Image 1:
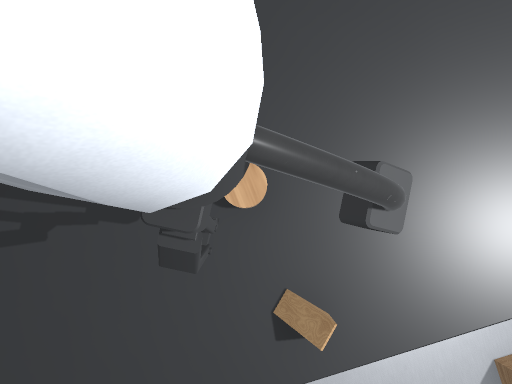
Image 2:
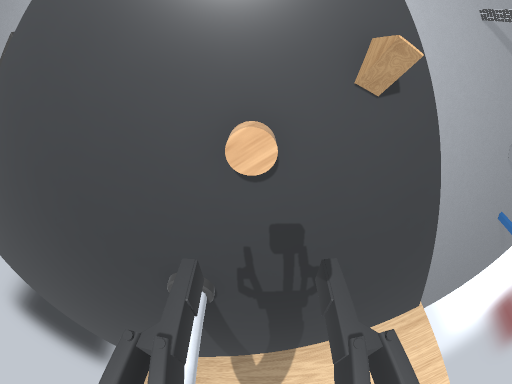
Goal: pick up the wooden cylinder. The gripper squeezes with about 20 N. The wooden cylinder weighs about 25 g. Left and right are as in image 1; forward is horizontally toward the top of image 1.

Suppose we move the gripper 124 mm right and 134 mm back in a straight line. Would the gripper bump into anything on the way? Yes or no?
No
